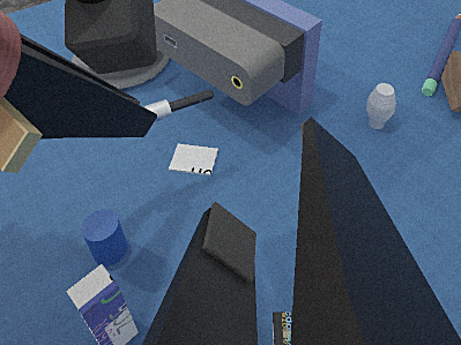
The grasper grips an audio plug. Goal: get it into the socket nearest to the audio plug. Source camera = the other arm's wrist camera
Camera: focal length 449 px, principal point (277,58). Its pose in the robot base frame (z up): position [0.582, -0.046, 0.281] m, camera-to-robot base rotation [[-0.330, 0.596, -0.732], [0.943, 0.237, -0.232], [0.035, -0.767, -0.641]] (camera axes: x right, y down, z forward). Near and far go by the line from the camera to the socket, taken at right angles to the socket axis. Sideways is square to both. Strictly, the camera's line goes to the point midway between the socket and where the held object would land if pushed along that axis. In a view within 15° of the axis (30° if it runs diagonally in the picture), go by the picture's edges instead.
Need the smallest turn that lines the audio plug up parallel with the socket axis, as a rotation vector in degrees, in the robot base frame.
[2, 5, 17]
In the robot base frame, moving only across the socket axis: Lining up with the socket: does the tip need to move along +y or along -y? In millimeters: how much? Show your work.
Move toward the bottom of the picture ≈ 3.8 mm, along [0.27, 0.75, -0.61]
Move to the far side ≈ 6.4 mm, along [-0.21, -0.57, -0.79]
y: 3.8 × 0.75 + 6.4 × -0.57 = -0.8 mm
=> -y, 0.8 mm
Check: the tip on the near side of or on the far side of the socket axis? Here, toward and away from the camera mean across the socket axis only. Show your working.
Tip at (211,93), socket at (236,82)
Gap along the axis ≈ 24.2 mm
Pushed straight in, it lands at (237,74)
Its miss has a component of 5.0 px to the near side
Scale that way ≈ 0.78 px/mm
Offset = 5.0 / 0.78 = 6.4 mm
=> Near side
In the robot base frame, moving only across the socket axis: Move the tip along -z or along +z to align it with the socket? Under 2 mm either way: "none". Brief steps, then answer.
Move toward the bottom of the picture ≈ 3.8 mm, along [0.27, 0.75, -0.61]
Move to the far side ≈ 6.4 mm, along [-0.21, -0.57, -0.79]
z: 3.8 × -0.61 + 6.4 × -0.79 = -7.4 mm
=> -z
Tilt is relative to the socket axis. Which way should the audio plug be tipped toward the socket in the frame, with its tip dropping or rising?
rising
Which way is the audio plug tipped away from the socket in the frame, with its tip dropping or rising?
dropping
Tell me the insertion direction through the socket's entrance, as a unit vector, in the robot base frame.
[-0.94, 0.34, 0.00]
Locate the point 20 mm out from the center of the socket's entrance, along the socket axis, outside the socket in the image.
(216,97)
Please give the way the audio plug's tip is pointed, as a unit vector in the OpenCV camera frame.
[0.82, -0.26, 0.51]
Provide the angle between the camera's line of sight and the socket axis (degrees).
58°
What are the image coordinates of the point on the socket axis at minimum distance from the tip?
(211,101)
